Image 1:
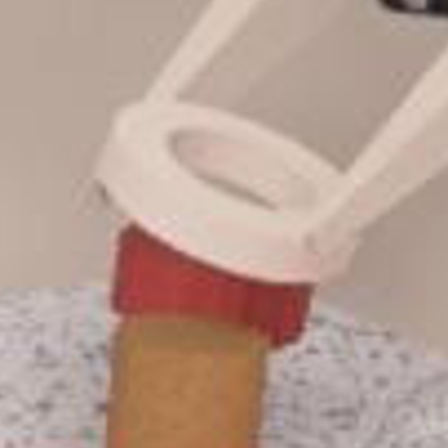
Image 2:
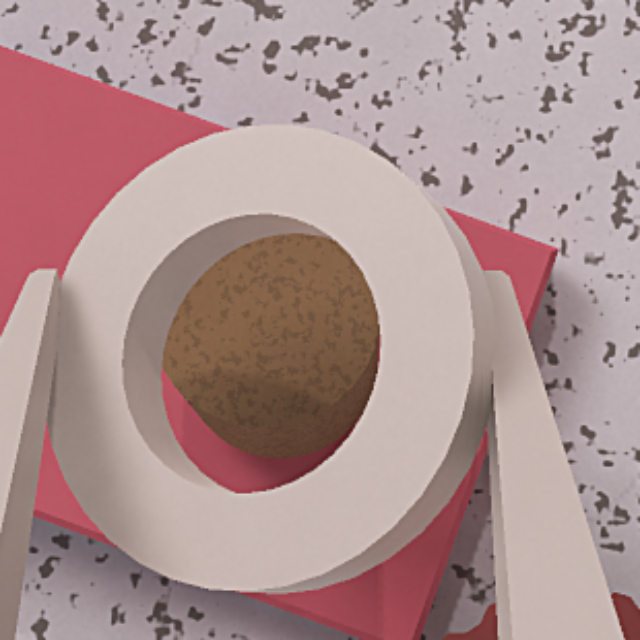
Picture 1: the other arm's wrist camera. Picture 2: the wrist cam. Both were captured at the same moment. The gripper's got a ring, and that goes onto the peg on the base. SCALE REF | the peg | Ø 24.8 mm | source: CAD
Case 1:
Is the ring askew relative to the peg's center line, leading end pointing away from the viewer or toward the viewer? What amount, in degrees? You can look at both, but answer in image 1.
away, 14°
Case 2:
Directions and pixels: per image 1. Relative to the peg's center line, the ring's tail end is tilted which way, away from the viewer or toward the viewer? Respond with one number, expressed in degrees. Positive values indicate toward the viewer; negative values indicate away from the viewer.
+14
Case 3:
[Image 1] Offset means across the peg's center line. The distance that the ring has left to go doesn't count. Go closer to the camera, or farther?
Closer.
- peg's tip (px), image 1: (192, 333)
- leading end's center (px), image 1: (223, 209)
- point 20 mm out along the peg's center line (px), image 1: (205, 208)
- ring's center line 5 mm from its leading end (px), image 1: (234, 182)
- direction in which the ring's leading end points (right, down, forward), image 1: [-0.32, 0.80, 0.50]
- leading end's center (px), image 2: (282, 365)
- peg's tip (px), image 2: (264, 311)
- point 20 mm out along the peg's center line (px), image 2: (252, 273)
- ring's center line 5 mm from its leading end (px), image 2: (260, 356)
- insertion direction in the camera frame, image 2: [-0.04, 0.19, 0.98]
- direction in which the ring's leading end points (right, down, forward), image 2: [0.33, 0.20, 0.92]
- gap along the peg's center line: 0.0186 m
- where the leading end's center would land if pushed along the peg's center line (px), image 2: (290, 391)
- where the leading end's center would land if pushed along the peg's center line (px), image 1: (211, 322)
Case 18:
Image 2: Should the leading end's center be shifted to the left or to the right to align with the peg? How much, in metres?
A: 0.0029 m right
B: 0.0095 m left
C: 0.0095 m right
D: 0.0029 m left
D
